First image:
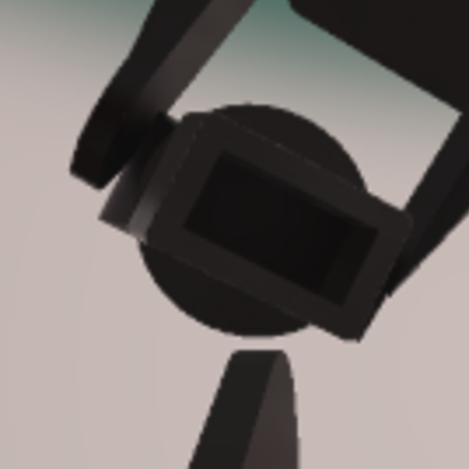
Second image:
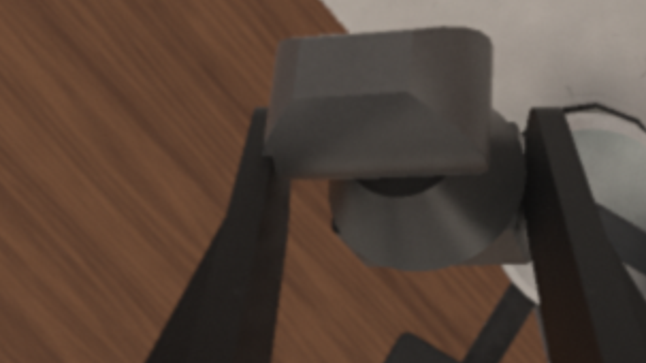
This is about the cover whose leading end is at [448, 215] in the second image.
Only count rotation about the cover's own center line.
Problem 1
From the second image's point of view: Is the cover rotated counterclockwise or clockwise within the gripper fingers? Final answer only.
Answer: Clockwise
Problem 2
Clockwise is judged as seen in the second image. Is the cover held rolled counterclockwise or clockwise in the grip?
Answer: Clockwise
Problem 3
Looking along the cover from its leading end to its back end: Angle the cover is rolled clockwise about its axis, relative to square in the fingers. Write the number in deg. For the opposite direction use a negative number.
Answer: -4
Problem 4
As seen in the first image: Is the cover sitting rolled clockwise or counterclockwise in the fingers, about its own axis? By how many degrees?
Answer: Counterclockwise, 4°
